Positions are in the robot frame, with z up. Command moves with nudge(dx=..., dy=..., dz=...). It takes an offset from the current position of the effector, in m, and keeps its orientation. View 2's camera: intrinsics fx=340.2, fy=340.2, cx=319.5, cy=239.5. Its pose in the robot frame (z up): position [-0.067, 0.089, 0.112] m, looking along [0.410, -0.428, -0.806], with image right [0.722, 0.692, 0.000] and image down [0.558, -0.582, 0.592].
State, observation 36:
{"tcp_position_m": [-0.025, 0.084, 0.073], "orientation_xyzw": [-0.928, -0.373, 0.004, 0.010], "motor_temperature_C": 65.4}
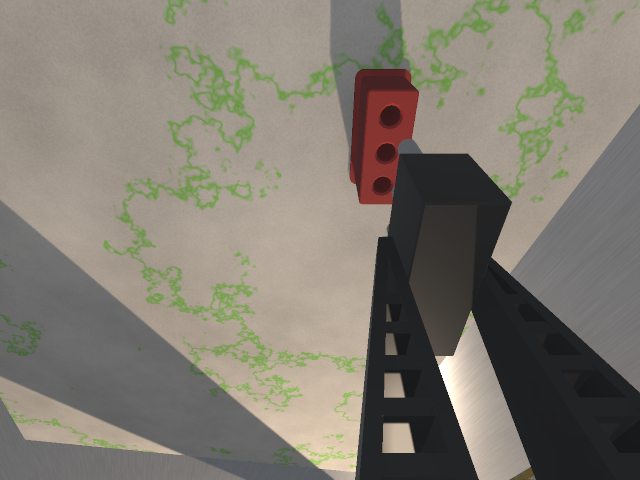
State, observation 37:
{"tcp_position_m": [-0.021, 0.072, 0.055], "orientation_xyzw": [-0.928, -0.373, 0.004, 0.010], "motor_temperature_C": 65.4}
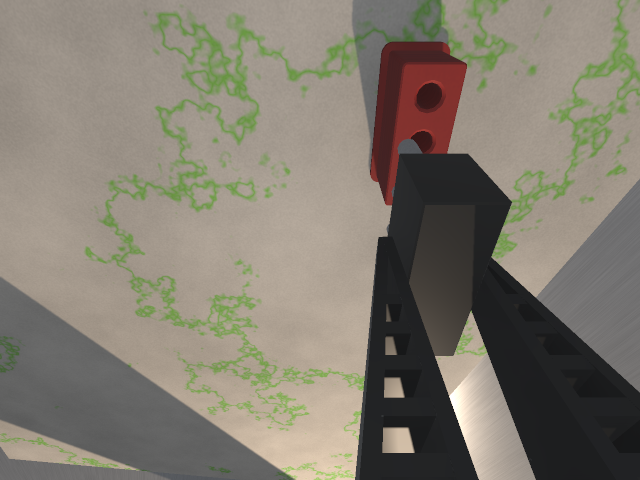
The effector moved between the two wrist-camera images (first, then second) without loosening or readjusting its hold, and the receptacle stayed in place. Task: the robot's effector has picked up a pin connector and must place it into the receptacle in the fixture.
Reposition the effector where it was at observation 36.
nudge(dx=-0.004, dy=0.012, dz=0.018)
